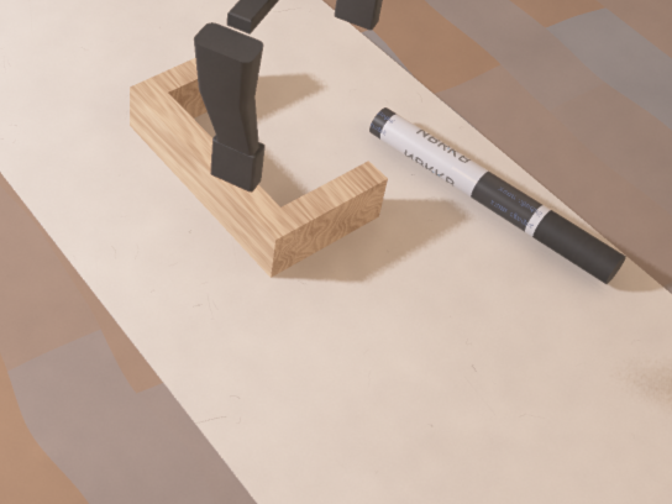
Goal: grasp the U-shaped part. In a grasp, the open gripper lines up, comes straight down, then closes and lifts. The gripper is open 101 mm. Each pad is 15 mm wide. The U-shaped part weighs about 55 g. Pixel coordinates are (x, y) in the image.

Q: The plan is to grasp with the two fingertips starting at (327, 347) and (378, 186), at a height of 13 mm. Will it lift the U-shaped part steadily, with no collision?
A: No.
